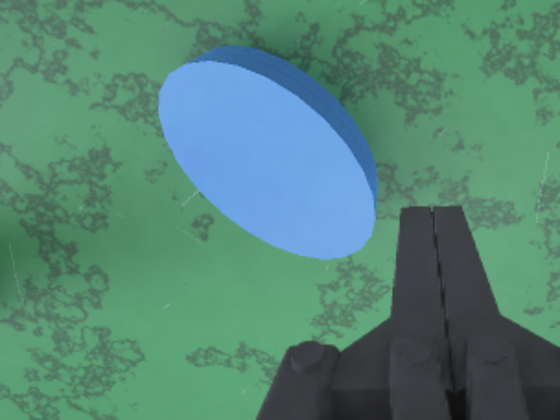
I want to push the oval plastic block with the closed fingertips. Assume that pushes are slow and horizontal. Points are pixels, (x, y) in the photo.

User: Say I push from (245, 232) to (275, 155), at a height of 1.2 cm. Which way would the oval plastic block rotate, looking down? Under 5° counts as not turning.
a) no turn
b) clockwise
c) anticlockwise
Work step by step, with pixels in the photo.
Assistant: In the photo, it goes mostly up.
The center of mass is at (279, 152). Projected to the push's height, it's at (282, 146).
The push's line passes through the center of mass.
Pushing up, through the center of mass, slides it with almost no turn.
Answer: a
